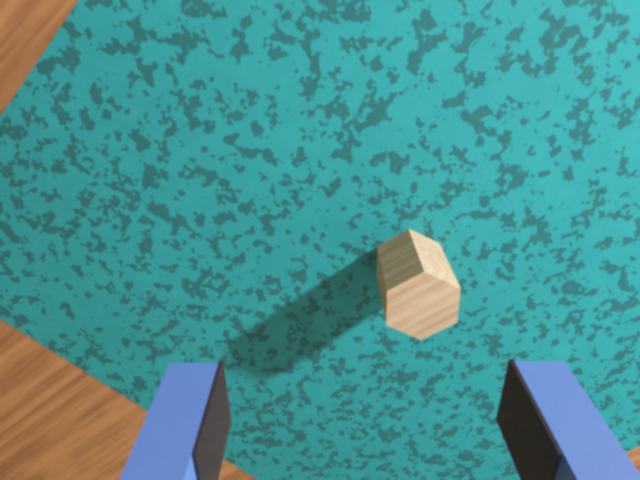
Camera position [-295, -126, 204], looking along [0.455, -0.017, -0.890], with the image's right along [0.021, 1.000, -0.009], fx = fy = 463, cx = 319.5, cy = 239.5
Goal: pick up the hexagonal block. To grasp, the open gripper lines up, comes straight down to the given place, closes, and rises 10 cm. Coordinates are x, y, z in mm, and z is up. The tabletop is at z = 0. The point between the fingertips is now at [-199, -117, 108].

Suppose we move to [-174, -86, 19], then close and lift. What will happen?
It's held firmly, and lifts cleanly.
